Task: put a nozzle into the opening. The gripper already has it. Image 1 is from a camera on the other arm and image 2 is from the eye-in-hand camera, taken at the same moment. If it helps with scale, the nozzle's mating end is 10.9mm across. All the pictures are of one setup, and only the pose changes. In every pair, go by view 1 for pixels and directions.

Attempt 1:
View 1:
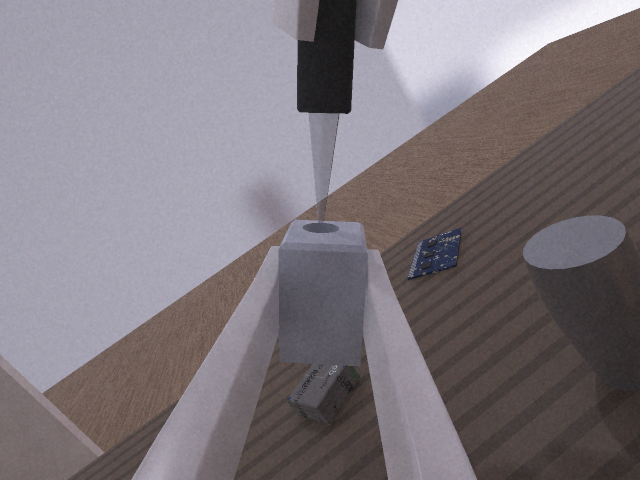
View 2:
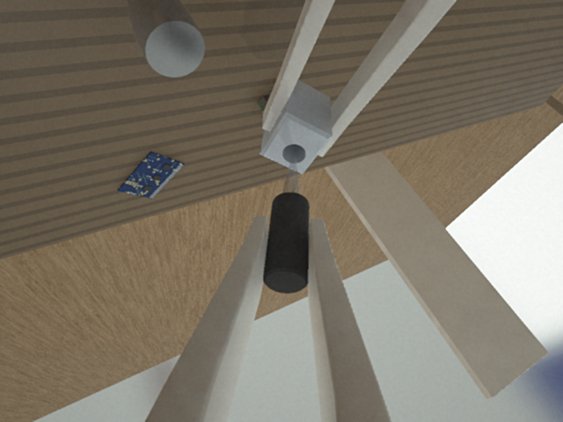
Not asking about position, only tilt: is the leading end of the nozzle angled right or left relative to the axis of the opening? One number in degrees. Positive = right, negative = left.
0
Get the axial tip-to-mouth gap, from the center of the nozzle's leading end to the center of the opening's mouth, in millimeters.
2.2 mm

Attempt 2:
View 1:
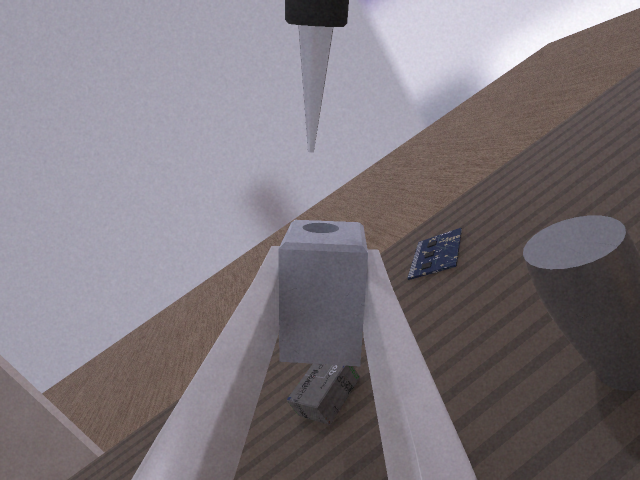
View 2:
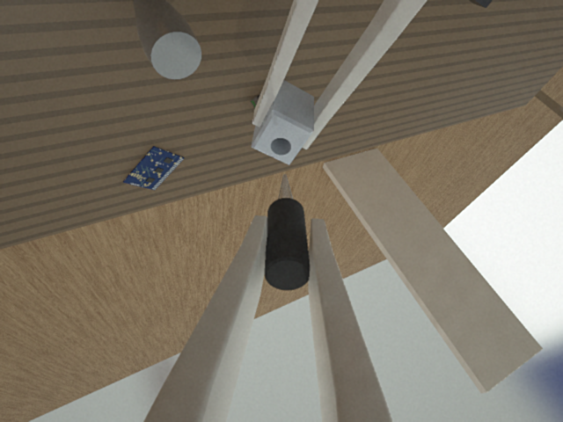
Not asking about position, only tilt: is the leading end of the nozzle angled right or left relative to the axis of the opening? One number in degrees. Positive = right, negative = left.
-1
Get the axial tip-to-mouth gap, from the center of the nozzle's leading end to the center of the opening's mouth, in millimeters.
28.3 mm

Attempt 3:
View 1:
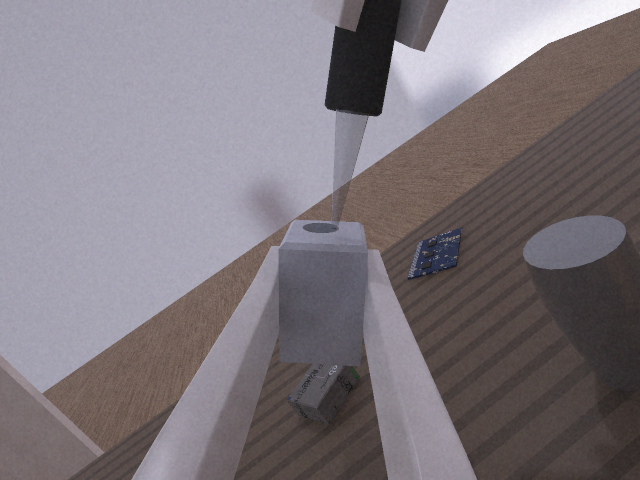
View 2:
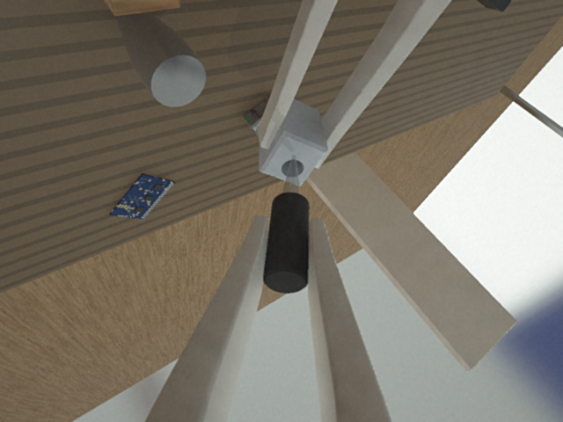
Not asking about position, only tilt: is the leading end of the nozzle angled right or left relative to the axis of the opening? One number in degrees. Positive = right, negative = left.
-7
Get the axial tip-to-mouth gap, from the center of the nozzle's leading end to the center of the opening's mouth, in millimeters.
3.0 mm

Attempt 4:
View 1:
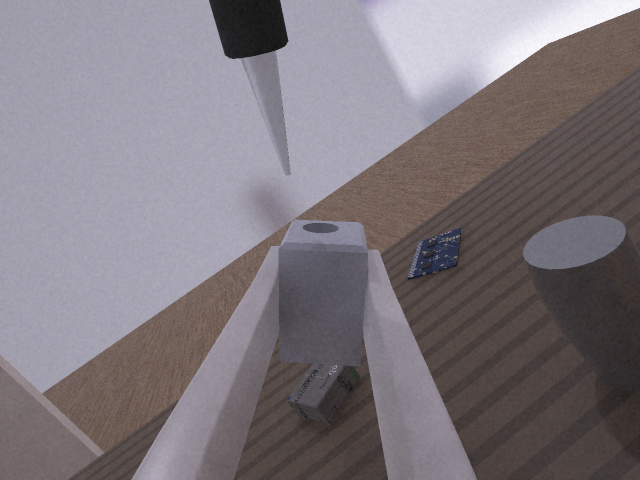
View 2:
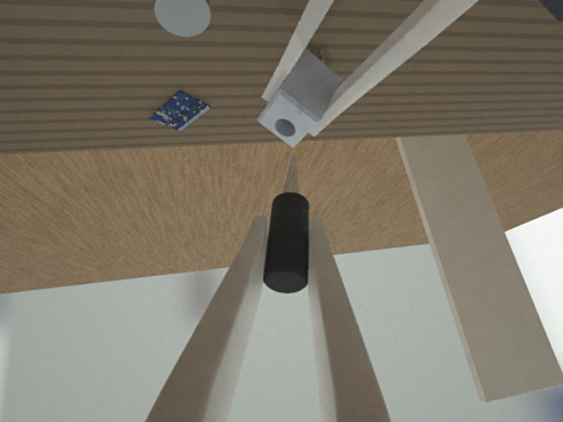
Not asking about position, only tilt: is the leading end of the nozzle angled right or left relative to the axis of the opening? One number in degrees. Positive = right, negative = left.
12
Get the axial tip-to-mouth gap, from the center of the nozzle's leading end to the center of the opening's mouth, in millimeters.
21.0 mm

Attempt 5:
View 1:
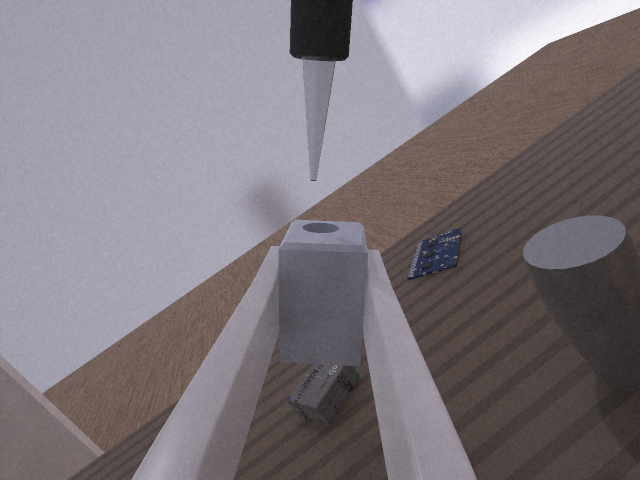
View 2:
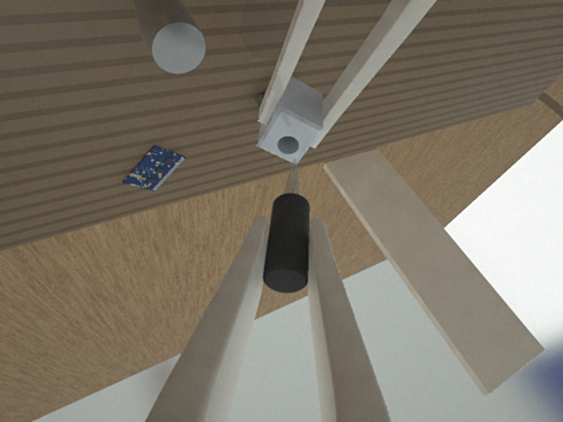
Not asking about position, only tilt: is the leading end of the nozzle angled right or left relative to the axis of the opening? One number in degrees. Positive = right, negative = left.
-2
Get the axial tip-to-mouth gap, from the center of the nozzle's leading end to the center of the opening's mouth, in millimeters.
18.7 mm
